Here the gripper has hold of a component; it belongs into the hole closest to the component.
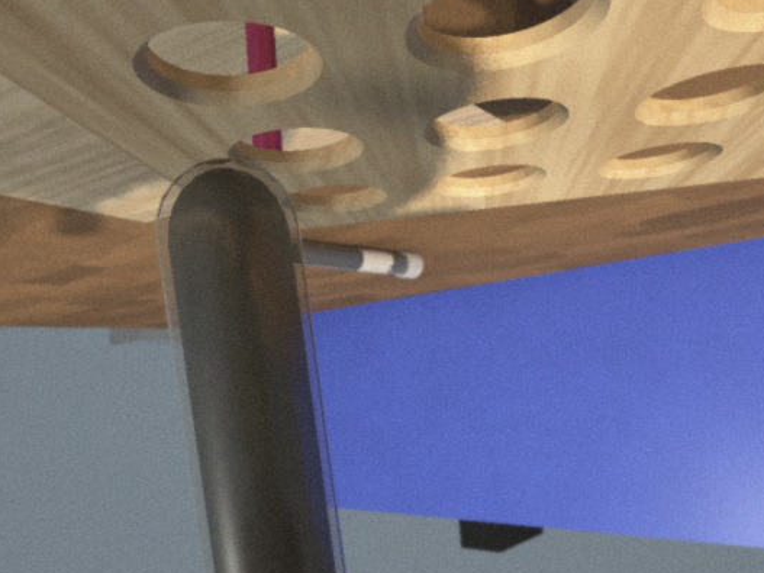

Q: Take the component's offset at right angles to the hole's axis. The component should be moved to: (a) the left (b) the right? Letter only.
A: b

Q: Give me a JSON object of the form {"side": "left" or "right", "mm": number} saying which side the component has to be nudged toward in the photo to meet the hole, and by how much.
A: {"side": "right", "mm": 1.4}

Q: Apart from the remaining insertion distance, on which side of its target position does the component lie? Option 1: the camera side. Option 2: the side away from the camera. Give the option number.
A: 2

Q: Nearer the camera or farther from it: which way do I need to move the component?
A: Nearer the camera.

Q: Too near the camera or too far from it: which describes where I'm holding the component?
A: Too far from it.

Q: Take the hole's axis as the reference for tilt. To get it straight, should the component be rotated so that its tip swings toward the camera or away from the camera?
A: Away from the camera

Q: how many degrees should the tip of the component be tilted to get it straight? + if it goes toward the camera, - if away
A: -5°

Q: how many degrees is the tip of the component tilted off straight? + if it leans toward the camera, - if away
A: +5°

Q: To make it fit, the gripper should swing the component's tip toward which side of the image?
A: Right

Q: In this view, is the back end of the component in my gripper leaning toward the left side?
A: No
